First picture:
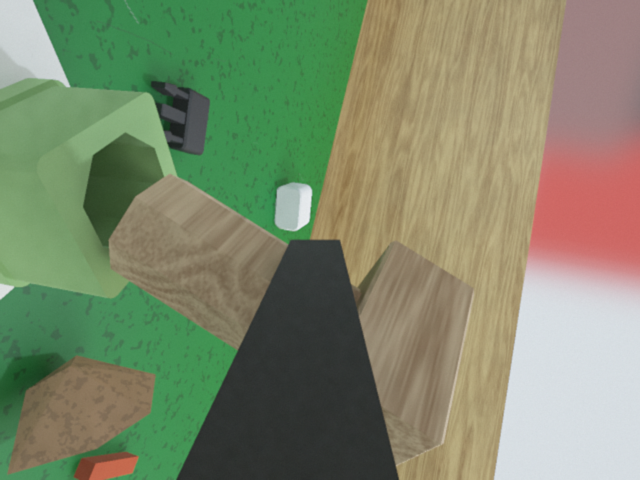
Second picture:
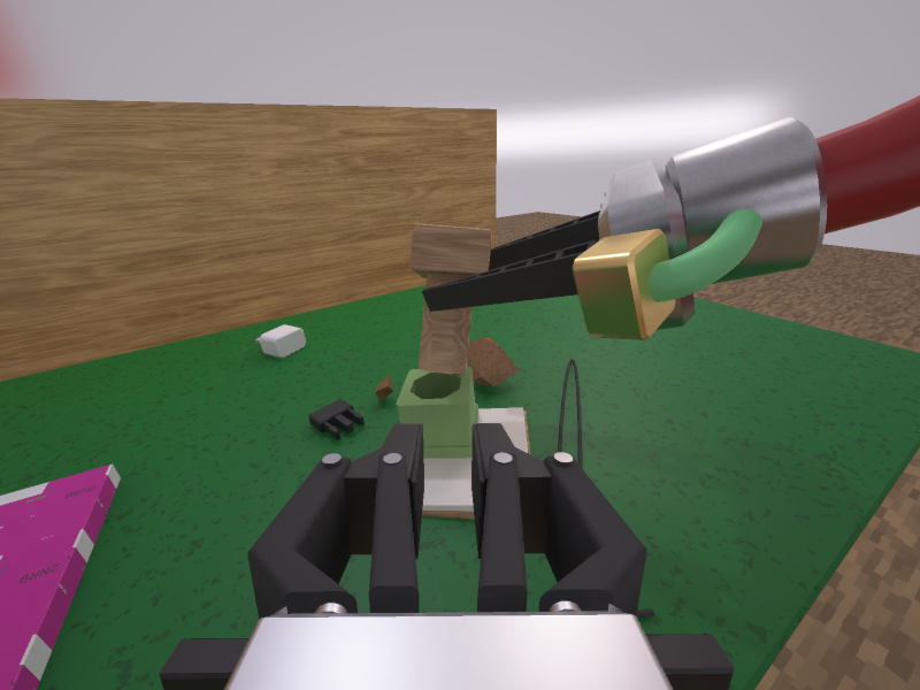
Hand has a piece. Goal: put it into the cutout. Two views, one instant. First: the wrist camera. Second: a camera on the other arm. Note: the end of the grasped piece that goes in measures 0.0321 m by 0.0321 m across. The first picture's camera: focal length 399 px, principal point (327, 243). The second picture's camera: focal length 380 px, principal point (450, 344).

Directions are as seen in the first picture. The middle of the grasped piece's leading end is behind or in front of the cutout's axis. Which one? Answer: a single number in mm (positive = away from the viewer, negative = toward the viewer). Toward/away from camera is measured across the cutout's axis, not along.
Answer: 0.1
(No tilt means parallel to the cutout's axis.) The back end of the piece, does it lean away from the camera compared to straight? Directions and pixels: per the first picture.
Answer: Yes
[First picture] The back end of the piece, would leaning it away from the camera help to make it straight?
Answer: No
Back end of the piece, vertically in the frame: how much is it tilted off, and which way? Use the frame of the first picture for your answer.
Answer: 24°, down
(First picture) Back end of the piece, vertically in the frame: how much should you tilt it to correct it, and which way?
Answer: 24°, up
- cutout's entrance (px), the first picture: (130, 194)
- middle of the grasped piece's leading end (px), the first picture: (151, 222)
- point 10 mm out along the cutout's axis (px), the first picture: (159, 198)
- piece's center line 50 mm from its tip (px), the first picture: (290, 311)
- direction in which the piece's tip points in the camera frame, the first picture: [-0.85, -0.53, 0.04]
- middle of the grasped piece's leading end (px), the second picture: (442, 370)
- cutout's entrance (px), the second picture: (436, 384)
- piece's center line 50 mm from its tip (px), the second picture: (449, 298)
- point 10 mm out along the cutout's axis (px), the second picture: (434, 372)
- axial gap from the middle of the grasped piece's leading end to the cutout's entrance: 8.1 mm
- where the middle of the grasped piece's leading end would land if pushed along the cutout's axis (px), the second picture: (444, 380)
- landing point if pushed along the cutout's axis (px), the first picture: (127, 219)
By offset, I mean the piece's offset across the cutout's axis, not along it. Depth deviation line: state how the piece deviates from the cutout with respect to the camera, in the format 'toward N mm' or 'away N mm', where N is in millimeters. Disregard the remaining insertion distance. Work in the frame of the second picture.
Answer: away 4.8 mm
